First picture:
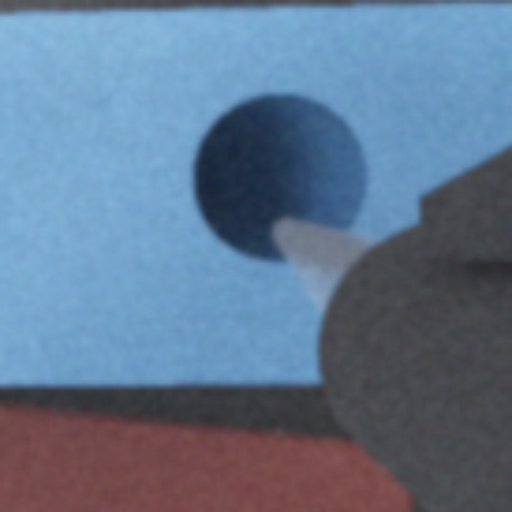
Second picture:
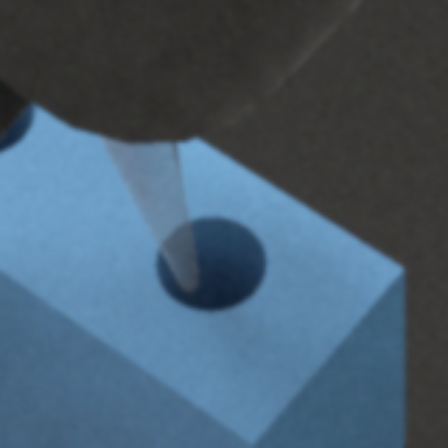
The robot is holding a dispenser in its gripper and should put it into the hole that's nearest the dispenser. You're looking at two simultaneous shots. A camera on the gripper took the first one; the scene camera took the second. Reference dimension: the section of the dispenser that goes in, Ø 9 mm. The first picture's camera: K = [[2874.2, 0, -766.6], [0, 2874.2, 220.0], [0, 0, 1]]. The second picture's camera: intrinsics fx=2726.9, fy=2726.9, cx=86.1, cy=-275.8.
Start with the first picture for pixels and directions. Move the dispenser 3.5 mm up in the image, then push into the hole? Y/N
No. Tilt the dispenser's back end 3 degrees right and 7 degrees up in the image, pivoting on its tip. Then make that move, and slide it straight in.
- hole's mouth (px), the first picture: (279, 178)
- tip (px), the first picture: (287, 232)
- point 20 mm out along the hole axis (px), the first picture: (364, 175)
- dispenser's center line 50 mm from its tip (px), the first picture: (496, 377)
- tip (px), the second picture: (189, 282)
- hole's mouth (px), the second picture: (211, 263)
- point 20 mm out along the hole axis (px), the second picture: (200, 143)
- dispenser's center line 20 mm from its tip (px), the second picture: (153, 176)
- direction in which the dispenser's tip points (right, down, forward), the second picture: [0.20, 0.64, 0.74]
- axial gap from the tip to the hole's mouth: 1.1 mm
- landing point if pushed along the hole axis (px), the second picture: (190, 289)
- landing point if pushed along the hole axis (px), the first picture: (283, 232)
